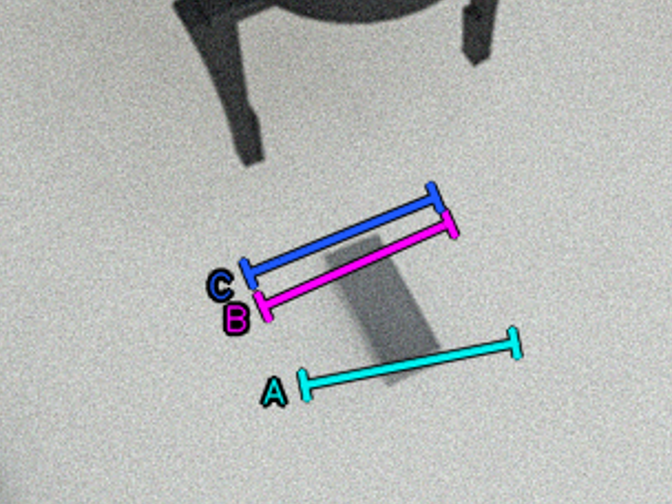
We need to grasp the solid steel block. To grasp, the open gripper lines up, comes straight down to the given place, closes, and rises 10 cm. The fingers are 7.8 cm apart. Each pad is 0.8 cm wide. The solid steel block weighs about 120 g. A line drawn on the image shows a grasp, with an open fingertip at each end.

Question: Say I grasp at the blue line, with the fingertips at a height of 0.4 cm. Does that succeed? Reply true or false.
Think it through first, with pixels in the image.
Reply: Open fingertips: (248, 273) and (435, 197)
Way in: clear.
Between the pads: nothing. They close 0.6 cm to the side of it.
Answer: false
